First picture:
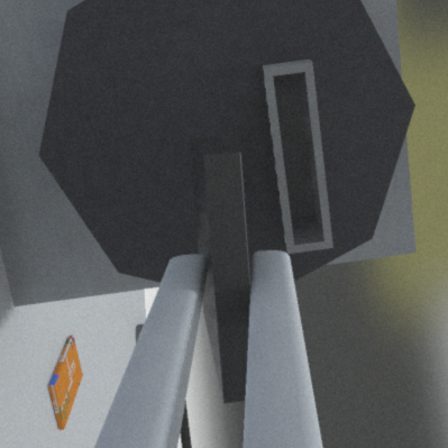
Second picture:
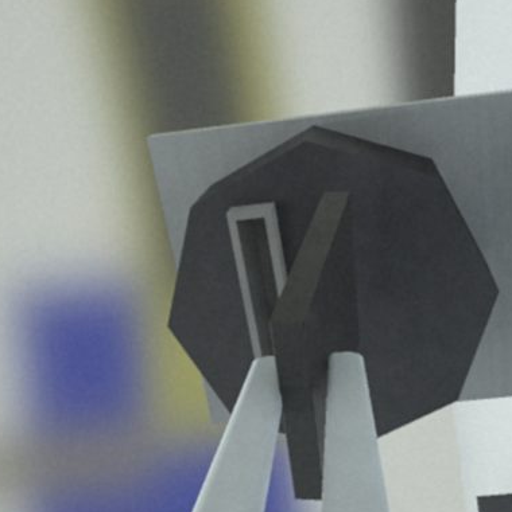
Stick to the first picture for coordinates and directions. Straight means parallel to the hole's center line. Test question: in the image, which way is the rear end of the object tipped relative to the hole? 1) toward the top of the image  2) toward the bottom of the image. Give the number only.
1
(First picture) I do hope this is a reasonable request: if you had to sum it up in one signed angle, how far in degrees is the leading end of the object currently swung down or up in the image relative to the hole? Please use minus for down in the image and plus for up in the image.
-9°
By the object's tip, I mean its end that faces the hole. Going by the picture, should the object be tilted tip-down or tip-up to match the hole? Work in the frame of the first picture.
tip-up
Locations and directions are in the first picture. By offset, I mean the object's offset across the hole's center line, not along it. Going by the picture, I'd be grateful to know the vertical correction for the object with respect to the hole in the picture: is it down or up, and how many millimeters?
Up, 12.0 mm
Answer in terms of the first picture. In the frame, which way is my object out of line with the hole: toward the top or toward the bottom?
bottom
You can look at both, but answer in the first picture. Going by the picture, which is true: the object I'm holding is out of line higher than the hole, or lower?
lower
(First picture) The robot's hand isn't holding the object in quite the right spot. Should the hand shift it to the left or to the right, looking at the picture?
It should shift it to the right.
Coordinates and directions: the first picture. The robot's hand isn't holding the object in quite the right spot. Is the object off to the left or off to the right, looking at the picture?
It's off to the left.
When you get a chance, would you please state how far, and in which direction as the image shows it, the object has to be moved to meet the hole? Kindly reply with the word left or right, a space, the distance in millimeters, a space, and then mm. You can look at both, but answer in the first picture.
right 21.8 mm
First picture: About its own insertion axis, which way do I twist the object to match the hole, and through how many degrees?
Counterclockwise, through 4 degrees.
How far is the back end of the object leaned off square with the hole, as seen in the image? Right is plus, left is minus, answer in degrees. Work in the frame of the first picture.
6°
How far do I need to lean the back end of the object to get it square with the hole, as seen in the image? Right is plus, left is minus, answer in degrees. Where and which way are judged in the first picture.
-6°
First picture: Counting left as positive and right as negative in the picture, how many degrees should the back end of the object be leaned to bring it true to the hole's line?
6°
